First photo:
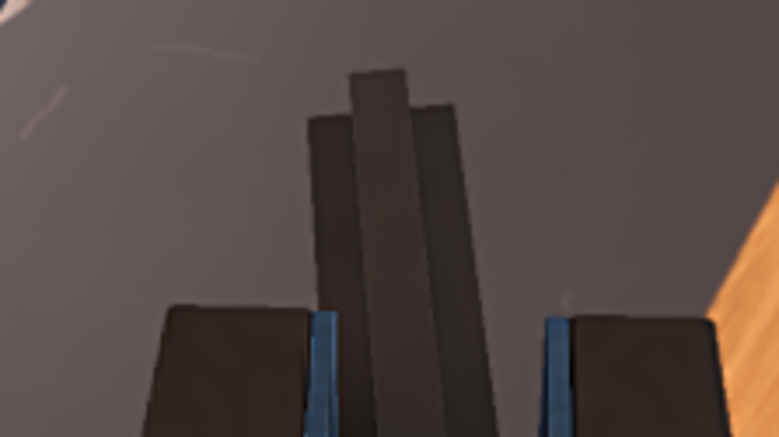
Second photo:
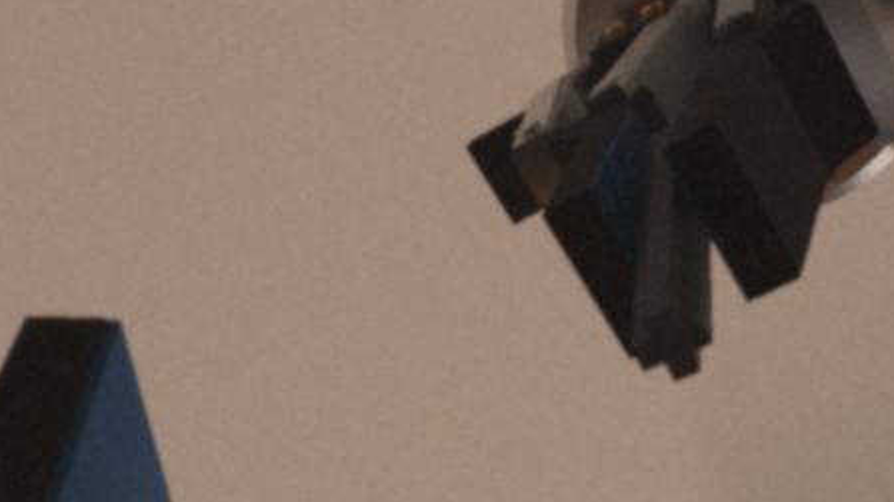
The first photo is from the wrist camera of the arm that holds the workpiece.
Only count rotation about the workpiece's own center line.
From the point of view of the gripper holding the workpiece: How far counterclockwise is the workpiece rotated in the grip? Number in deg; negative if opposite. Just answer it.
5
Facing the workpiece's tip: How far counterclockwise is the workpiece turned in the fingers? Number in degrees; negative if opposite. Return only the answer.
-5
